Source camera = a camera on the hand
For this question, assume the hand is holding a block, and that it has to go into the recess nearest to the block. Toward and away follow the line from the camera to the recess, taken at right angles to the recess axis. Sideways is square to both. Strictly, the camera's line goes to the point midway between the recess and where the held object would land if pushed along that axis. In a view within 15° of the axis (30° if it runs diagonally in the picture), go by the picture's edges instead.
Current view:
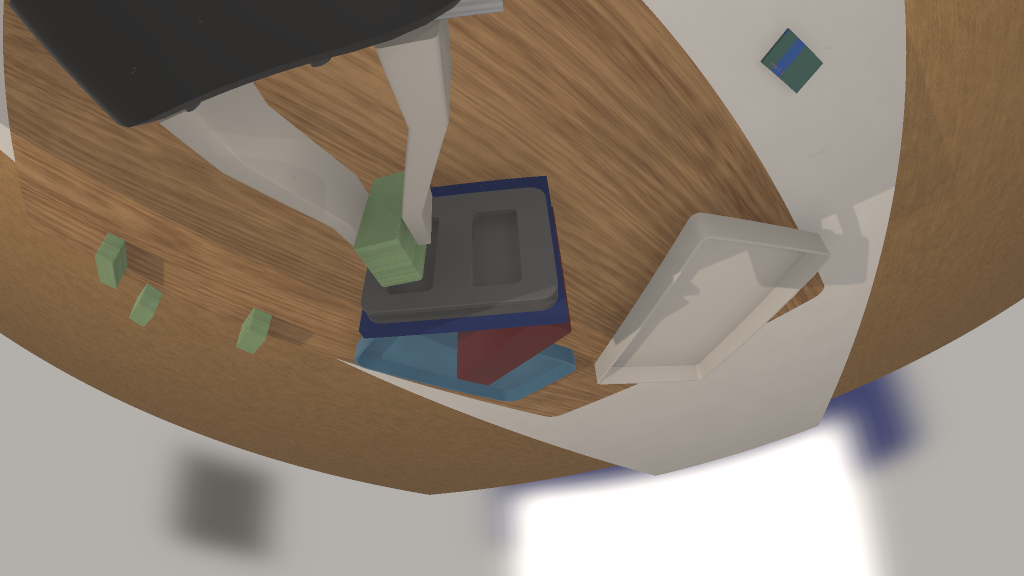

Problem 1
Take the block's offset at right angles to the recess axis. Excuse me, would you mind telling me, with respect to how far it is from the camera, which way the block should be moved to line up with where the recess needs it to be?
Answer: Farther from the camera
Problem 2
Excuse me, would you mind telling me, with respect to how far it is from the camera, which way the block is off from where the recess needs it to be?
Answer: Too near the camera
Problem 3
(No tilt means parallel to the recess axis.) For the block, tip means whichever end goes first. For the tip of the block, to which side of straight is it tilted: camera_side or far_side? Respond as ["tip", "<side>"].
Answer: ["tip", "camera_side"]
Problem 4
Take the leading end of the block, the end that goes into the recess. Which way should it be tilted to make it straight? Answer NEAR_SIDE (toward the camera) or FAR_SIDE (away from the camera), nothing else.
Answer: FAR_SIDE
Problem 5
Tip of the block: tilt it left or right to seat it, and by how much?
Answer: Left by 7°
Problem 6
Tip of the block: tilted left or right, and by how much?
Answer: Right by 7°
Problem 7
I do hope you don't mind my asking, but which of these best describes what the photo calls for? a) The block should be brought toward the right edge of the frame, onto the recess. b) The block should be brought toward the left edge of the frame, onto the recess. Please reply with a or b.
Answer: a
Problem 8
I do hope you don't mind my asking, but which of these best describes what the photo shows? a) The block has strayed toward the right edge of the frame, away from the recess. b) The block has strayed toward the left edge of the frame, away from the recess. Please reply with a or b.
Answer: b
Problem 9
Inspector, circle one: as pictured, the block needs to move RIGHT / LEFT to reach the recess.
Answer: Right
